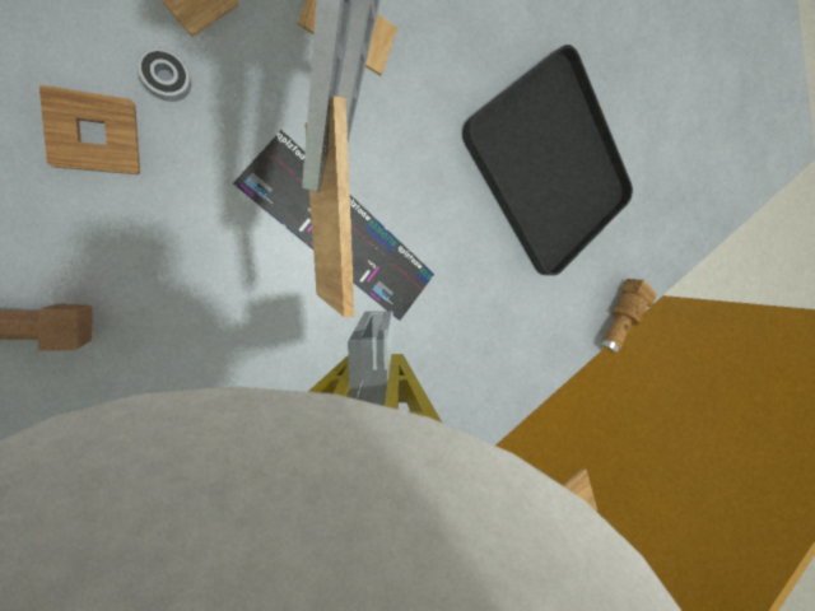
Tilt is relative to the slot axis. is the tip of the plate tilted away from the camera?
yes
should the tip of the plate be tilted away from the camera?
no
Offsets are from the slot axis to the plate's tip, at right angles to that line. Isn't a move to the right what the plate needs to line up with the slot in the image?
Yes
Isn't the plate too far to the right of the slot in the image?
No
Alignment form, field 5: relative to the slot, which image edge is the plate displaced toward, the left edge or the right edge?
Left edge
